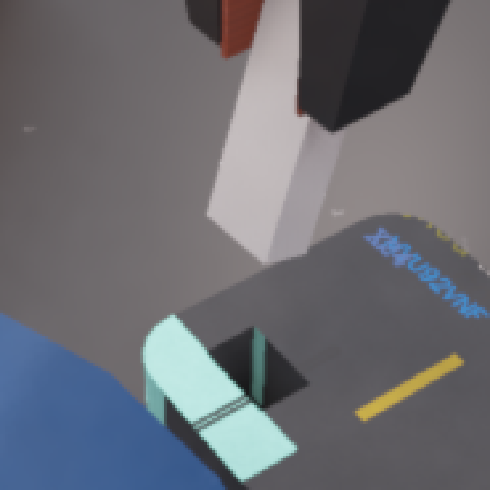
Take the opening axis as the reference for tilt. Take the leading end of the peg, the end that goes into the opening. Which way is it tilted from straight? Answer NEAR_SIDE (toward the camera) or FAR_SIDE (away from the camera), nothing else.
NEAR_SIDE
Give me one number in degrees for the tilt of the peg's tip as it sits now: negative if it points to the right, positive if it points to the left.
+12.7°
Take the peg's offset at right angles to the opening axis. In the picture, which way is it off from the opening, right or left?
left
